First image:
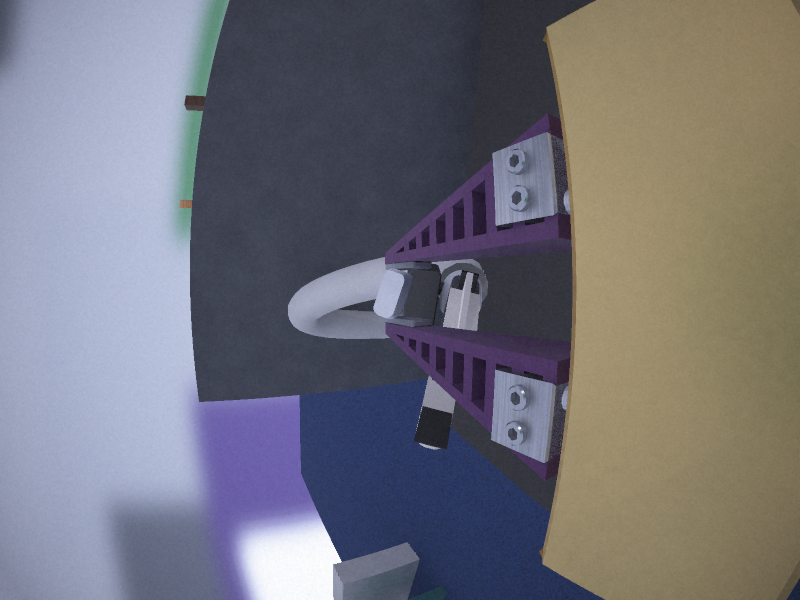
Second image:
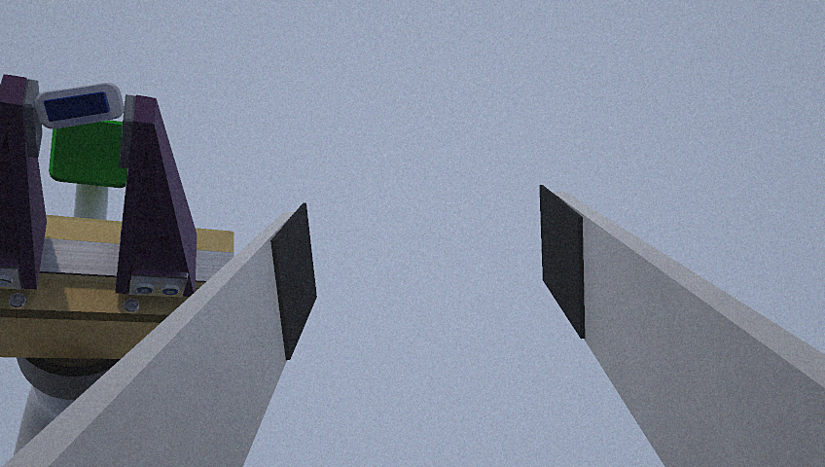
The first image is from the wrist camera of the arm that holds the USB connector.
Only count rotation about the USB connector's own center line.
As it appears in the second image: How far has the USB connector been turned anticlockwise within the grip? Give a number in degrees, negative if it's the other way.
19
